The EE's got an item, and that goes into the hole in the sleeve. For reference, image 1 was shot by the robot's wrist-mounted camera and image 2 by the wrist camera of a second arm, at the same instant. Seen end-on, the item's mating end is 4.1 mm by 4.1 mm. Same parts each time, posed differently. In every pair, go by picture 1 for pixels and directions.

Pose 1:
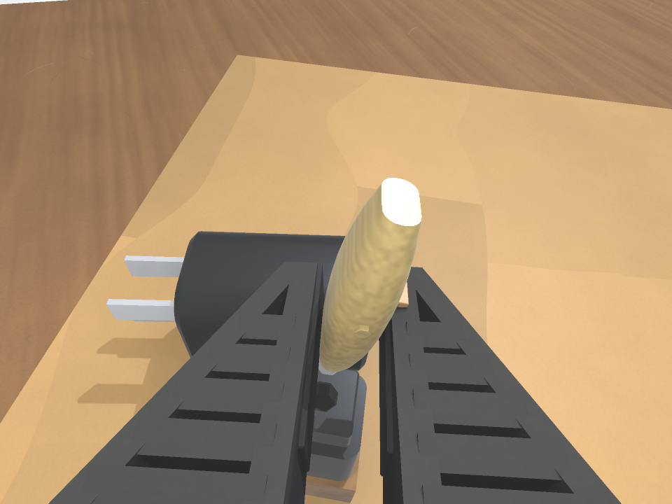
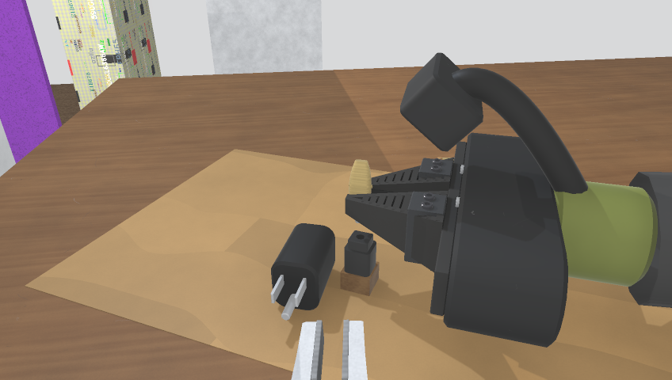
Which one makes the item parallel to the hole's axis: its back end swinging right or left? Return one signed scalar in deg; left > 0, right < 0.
+9

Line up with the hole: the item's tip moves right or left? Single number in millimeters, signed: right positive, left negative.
-0.2

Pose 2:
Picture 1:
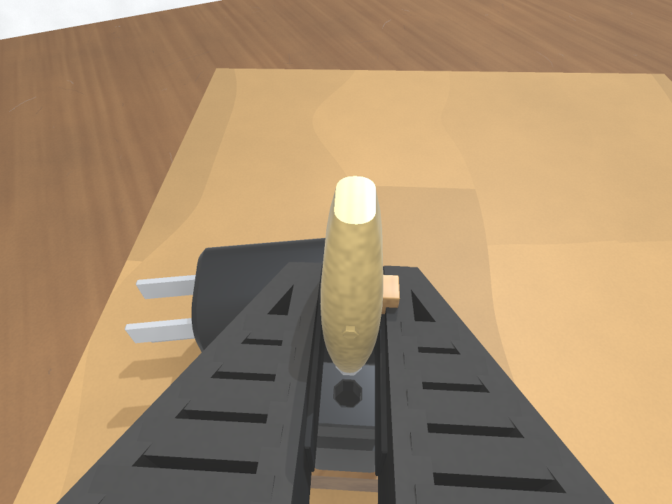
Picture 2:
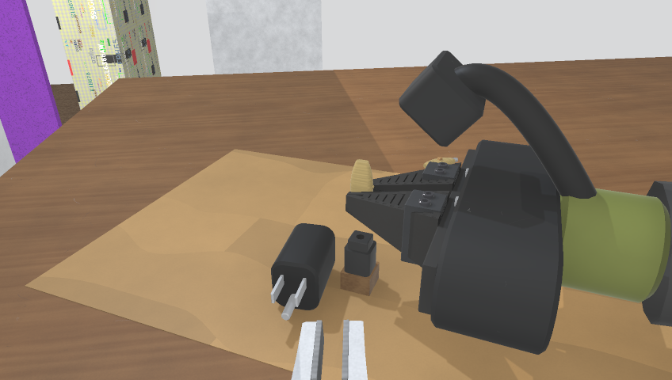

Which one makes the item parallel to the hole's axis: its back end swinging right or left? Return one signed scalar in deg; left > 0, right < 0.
0

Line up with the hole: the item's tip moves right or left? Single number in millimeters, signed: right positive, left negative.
0.0

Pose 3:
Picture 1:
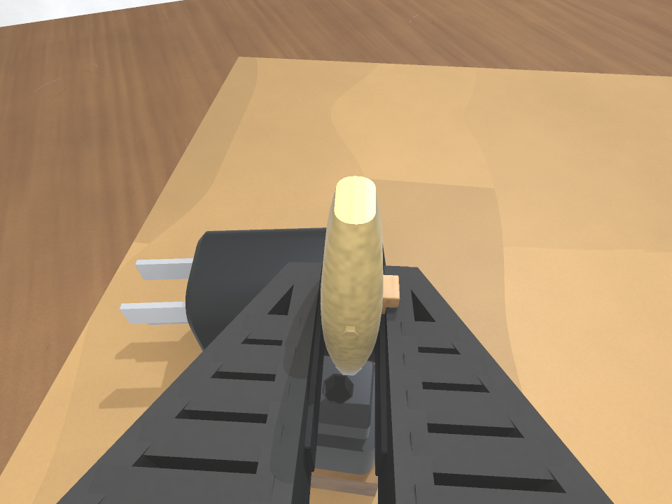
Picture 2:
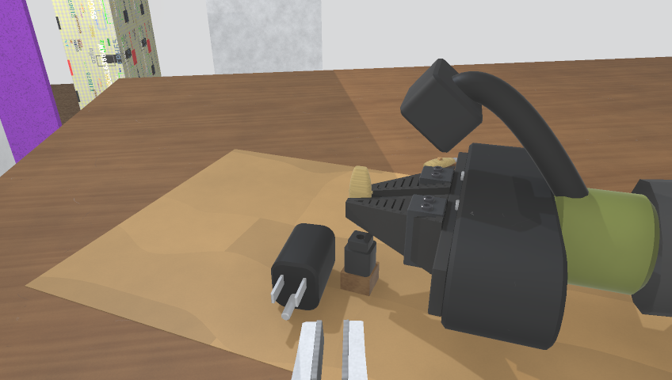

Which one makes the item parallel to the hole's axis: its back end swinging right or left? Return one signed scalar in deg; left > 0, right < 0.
0

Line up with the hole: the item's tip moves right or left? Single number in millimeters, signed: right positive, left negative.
-1.7

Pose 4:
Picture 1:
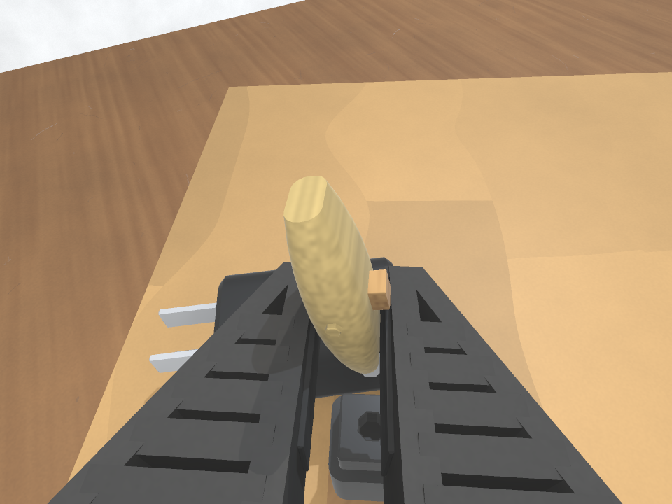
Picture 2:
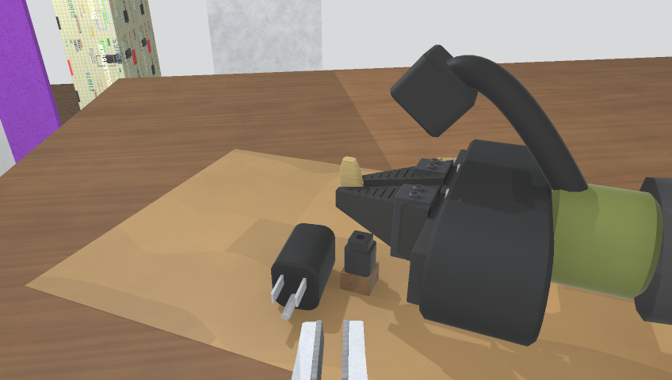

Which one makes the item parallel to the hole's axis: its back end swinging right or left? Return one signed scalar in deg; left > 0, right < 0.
-11

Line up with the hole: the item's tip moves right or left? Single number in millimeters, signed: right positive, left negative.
+0.2

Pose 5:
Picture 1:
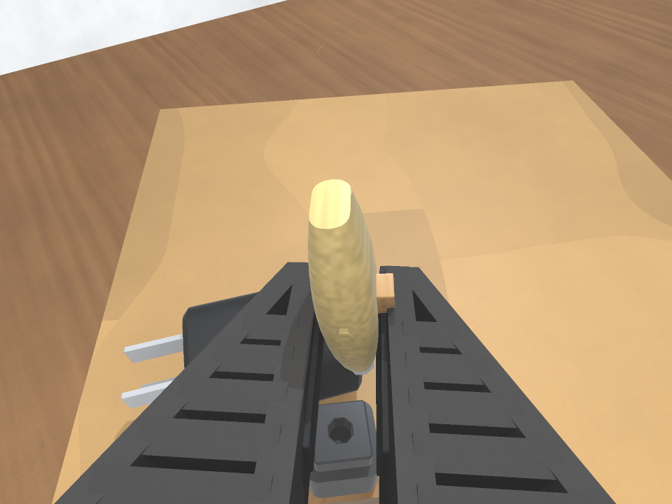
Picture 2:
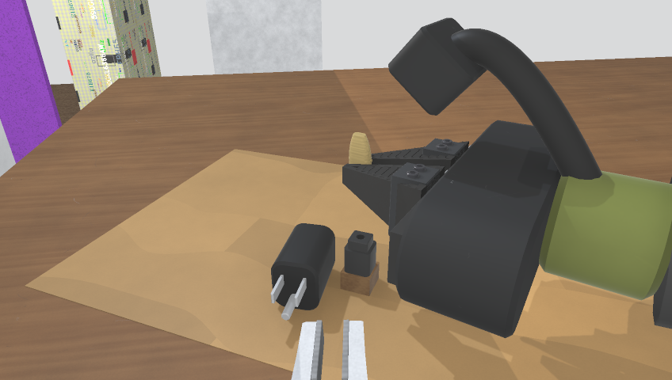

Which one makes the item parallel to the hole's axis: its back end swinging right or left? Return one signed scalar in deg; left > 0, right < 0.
-7

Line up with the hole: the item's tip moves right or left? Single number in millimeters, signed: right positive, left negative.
-3.2
